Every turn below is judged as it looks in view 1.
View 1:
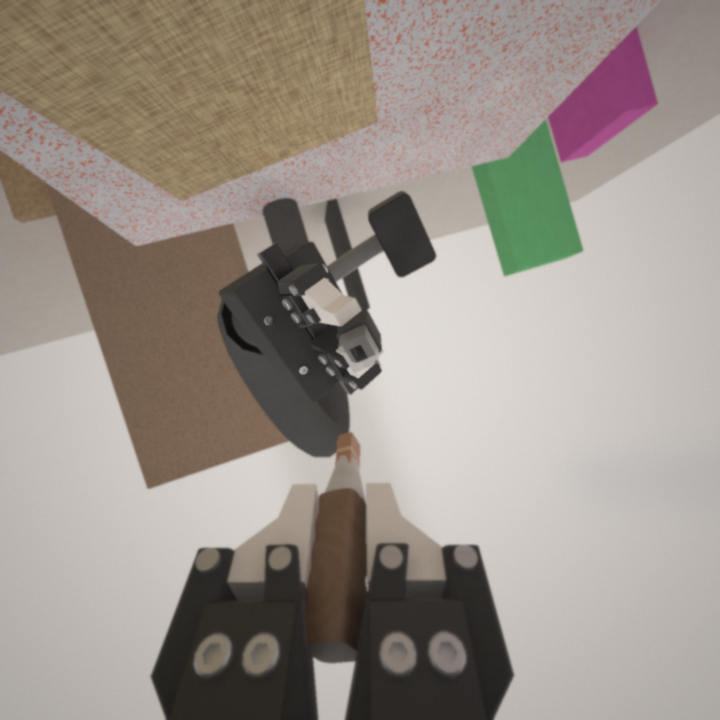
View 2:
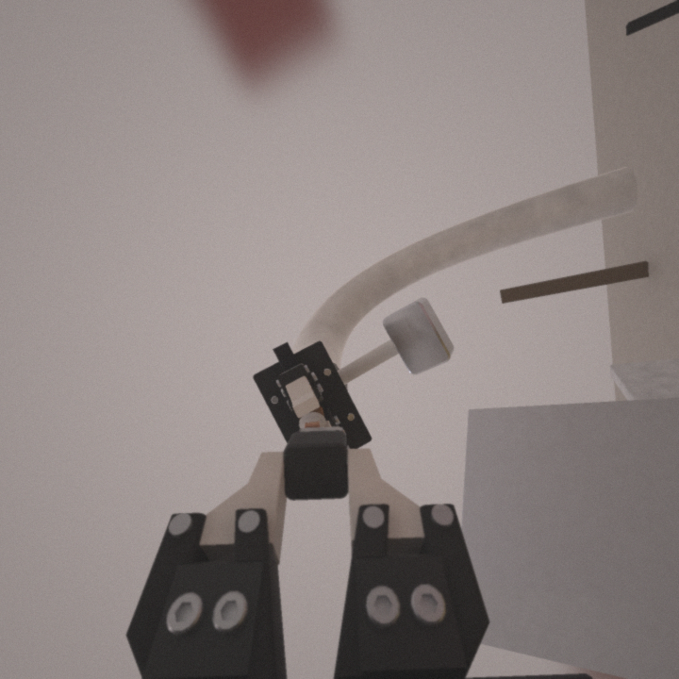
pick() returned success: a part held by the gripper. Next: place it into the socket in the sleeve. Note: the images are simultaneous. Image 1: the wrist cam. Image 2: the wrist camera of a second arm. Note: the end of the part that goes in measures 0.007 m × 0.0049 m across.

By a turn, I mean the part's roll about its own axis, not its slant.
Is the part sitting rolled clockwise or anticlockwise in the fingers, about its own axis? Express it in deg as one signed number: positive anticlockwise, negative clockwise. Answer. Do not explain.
22
